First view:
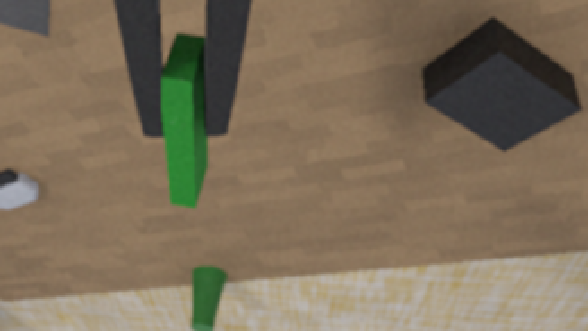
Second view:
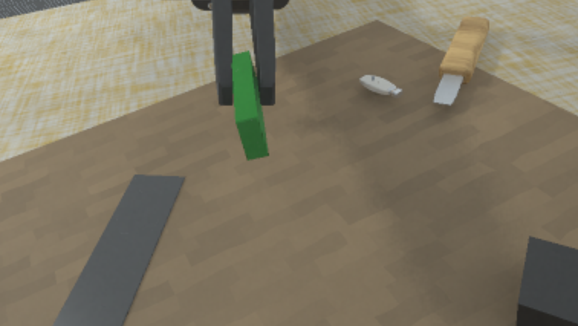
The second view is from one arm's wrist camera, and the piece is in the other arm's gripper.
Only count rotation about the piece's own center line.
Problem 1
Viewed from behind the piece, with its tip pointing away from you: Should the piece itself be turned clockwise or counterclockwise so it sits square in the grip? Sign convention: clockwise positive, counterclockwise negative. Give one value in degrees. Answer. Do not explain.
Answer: -14
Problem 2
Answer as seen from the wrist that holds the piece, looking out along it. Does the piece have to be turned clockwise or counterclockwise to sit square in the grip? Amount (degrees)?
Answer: Counterclockwise, 14°
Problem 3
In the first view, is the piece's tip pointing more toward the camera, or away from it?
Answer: Away
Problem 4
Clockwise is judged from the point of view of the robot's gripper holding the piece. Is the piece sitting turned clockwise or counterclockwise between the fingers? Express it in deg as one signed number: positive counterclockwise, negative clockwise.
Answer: -14
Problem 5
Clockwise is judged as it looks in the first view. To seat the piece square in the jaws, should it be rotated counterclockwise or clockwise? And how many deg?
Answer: Counterclockwise, 14°
